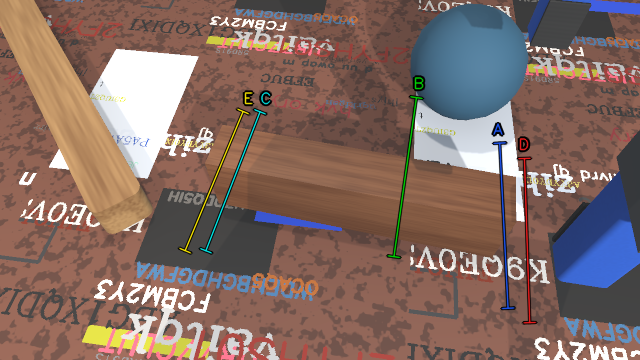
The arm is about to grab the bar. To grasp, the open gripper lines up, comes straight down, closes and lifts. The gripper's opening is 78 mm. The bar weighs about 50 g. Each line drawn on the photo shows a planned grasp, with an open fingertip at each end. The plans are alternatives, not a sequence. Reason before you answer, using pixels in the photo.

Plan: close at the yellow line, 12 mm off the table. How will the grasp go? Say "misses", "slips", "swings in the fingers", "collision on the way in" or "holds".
Open fingertips: (185, 250) and (243, 111)
Way in: clear.
The fingers overlap it by 19 mm from their tips.
Width at the pads: 20 mm
Once gripped, the pads press on it head-on.
Weight: about 50 g
Center of mass: (356, 190), 61 mm horizontally from the middle of where it's gripped
The pads can hold that.
Answer: holds

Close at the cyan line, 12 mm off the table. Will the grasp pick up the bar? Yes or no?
Open fingertips: (205, 250) and (260, 111)
Way in: clear.
The fingers overlap it by 20 mm from their tips.
Width at the pads: 20 mm
Once gripped, the pads press on it head-on.
Weight: about 50 g
Center of mass: (356, 190), 55 mm horizontally from the middle of where it's gripped
The pads can hold that.
Answer: Yes

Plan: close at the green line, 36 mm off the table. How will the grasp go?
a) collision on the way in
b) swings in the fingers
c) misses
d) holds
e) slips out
Open fingertips: (393, 256) and (416, 97)
Way in: clear.
Between the pads: nothing. They close 4 mm short of it.
Answer: c

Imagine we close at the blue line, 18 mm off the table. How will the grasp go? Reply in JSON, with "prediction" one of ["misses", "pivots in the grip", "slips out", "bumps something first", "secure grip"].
Open fingertips: (508, 308) and (499, 143)
Way in: clear.
The fingers overlap it by 13 mm from their tips.
Width at the pads: 21 mm
Once gripped, the pads press on it head-on.
Weight: about 50 g
Center of mass: (356, 190), 60 mm horizontally from the middle of where it's gripped
The pads can hold that.
Answer: {"prediction": "secure grip"}
